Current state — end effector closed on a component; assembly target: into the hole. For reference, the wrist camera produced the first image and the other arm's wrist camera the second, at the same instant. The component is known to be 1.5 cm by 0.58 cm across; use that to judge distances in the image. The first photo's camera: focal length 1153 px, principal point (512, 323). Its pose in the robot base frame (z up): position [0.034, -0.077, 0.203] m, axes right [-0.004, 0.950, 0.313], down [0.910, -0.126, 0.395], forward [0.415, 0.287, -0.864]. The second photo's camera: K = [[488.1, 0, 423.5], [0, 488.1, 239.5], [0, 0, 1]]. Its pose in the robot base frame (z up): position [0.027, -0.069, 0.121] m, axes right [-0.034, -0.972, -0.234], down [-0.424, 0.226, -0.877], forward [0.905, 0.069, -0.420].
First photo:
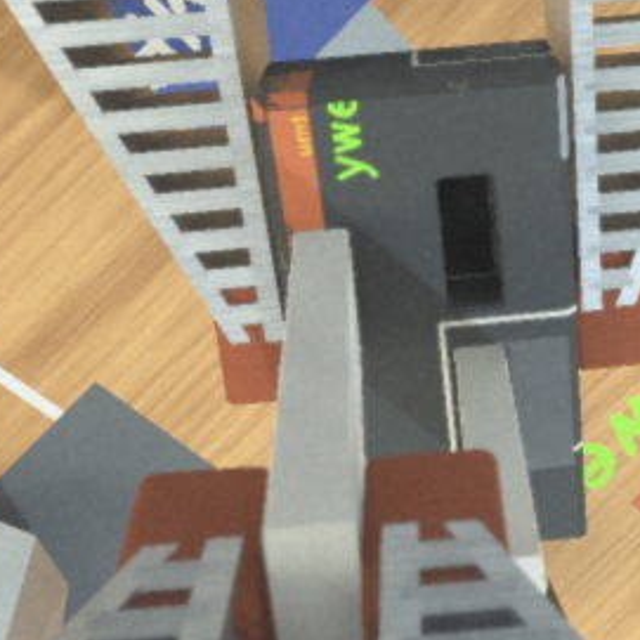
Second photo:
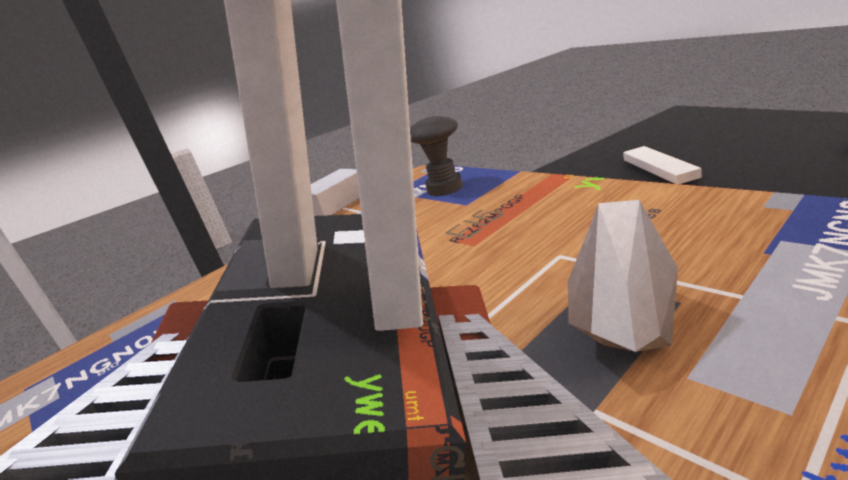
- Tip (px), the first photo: (327, 295)
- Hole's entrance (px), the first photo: (469, 243)
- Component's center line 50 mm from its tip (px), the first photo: (321, 570)
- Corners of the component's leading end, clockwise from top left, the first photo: (293, 232), (348, 228), (360, 354), (308, 359)
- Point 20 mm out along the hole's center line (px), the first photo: (481, 317)
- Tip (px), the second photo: (397, 295)
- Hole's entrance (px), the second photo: (274, 336)
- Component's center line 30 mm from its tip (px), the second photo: (375, 56)
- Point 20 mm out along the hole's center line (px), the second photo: (249, 186)
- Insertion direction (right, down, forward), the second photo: [0.00, 0.90, 0.43]
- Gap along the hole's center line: 2.9 mm
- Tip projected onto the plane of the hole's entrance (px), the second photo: (398, 314)
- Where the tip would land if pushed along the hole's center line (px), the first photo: (329, 285)
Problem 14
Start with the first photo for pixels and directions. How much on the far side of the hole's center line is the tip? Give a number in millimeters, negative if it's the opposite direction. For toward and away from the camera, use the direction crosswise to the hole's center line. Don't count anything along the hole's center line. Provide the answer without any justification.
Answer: 5.1
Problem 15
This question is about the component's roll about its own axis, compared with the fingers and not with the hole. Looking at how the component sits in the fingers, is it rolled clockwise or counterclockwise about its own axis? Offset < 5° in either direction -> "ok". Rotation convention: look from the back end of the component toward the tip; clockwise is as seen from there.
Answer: ok
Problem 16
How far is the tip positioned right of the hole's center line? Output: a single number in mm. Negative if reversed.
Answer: -15.4
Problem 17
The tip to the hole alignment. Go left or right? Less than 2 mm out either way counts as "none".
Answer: Right
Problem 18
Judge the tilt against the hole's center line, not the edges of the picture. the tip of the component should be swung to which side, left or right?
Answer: right
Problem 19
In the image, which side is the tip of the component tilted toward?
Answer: Left
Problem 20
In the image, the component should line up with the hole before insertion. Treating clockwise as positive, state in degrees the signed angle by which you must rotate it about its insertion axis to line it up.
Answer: -2°
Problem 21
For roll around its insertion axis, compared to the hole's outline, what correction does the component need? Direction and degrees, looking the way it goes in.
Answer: Counterclockwise 2°
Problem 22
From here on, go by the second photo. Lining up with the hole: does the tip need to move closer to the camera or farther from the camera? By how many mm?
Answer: Closer, 1.6 mm
